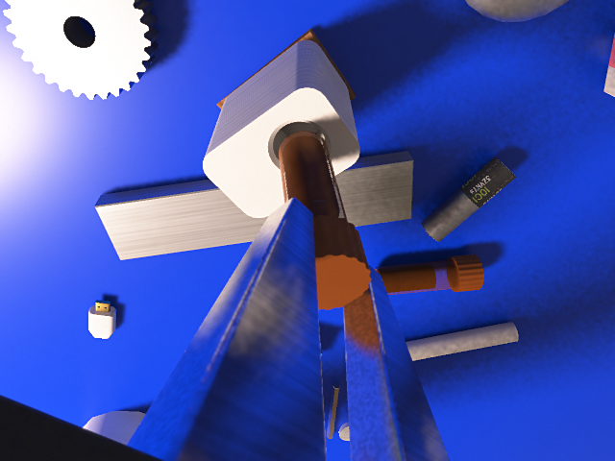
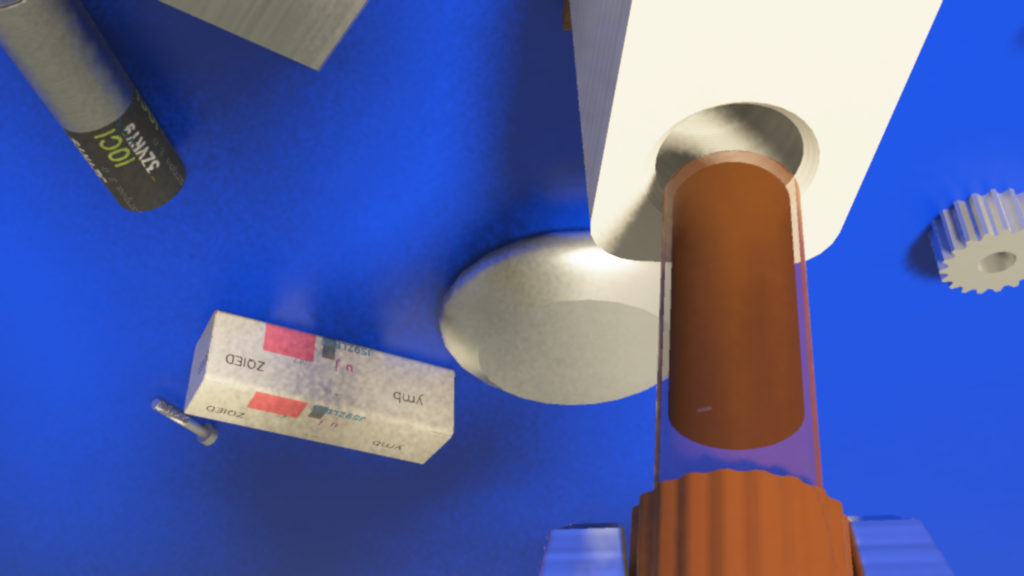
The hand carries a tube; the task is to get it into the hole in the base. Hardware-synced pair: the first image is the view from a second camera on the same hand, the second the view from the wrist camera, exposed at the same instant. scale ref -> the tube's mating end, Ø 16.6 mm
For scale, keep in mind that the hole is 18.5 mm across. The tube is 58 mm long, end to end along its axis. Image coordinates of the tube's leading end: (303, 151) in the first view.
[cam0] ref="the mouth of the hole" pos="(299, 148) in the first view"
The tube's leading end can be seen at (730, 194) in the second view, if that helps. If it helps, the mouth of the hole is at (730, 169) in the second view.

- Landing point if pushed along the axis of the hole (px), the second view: (727, 177)
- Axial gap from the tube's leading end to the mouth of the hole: 2.9 mm
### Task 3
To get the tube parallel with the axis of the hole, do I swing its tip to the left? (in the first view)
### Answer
No
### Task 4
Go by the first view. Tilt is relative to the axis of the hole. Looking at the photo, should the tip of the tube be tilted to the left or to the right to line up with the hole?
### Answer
To the right.
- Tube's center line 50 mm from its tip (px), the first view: (324, 259)
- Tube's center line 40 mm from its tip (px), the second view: (736, 481)
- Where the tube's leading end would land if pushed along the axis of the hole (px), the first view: (303, 146)
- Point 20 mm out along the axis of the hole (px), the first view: (299, 180)
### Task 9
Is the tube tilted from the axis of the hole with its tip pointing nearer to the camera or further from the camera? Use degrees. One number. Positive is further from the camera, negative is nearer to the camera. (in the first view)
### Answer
-4
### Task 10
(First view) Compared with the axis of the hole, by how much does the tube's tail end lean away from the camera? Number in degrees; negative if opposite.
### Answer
4
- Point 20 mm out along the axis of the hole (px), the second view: (757, 292)
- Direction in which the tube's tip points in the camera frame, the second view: [0.11, -0.78, 0.62]
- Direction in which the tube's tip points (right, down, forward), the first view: [-0.12, -0.69, 0.72]
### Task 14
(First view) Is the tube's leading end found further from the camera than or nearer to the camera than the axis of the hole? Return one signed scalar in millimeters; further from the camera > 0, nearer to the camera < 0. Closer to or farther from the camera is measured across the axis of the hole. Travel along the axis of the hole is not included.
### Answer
-0.7
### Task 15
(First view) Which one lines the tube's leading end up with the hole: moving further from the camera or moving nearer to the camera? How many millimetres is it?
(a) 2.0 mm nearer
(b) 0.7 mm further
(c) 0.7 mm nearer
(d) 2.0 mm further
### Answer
b
